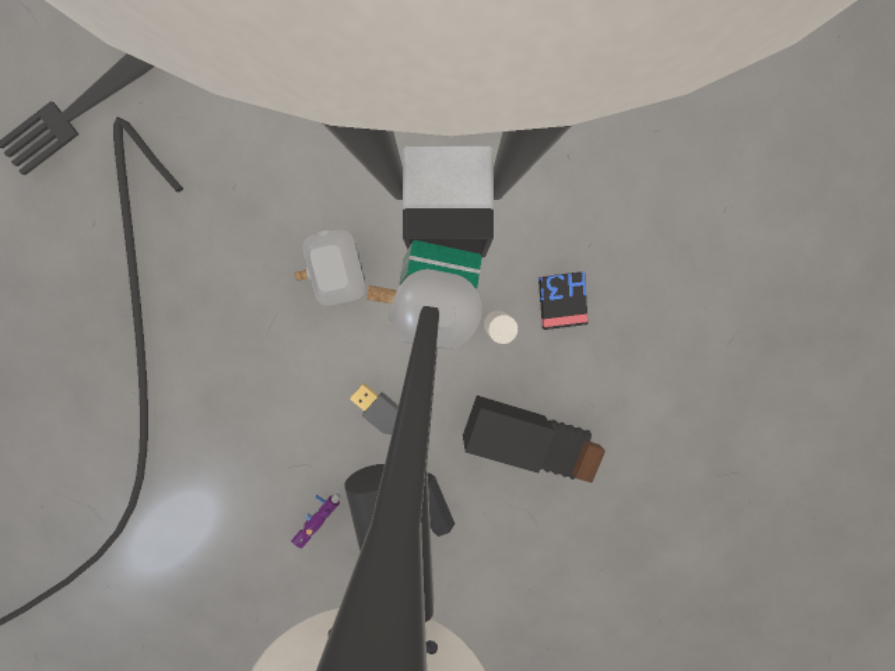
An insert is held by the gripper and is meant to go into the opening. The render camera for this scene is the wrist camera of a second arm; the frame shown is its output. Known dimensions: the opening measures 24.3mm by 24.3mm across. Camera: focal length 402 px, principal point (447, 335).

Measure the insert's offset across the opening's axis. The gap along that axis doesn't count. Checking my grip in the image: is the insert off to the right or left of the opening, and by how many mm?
Left, 2.5 mm
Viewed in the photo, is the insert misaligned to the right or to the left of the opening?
Left
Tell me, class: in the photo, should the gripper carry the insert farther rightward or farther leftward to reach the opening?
It should carry it farther rightward.
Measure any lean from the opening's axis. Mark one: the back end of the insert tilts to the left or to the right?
left
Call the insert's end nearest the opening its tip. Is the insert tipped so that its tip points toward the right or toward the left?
Its tip points toward the right.
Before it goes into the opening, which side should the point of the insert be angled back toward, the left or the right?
It should be angled back toward the left.
